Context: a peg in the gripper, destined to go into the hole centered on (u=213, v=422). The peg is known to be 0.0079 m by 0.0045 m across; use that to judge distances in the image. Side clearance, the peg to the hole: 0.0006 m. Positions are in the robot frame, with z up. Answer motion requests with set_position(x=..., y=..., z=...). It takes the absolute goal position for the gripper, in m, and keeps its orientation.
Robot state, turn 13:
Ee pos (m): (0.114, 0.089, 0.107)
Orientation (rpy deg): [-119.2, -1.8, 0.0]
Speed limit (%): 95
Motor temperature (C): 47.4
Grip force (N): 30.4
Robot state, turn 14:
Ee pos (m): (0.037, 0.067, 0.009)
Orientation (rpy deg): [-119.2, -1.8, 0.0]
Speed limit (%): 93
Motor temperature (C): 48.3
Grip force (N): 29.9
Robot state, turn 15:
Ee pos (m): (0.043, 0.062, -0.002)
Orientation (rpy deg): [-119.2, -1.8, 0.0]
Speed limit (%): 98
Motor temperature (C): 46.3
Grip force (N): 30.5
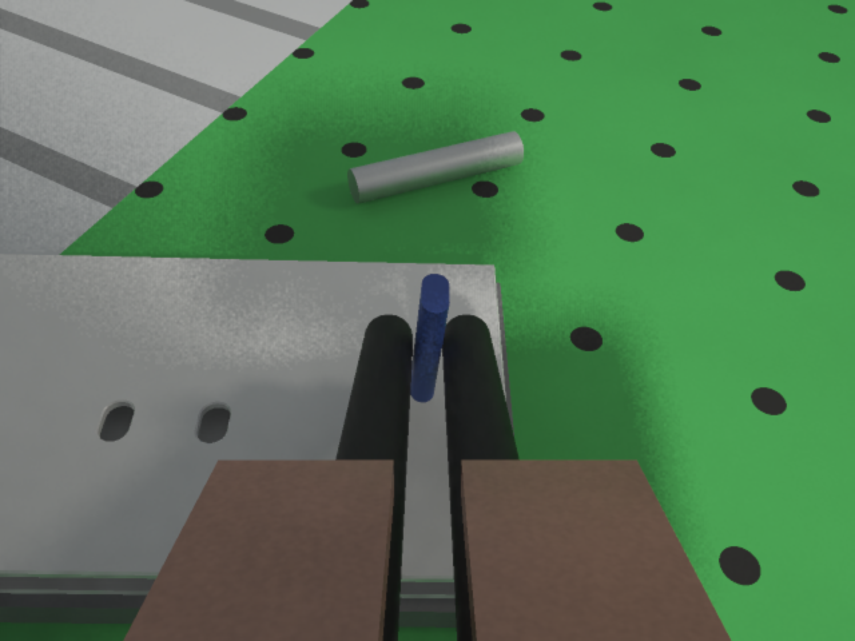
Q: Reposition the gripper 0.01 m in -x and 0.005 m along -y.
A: set_position(x=0.033, y=0.057, z=-0.002)
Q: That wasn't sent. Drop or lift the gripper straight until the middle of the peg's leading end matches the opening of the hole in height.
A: set_position(x=0.043, y=0.062, z=-0.007)
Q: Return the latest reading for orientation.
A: [-119.2, -1.8, 0.0]
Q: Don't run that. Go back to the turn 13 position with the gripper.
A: set_position(x=0.114, y=0.089, z=0.107)
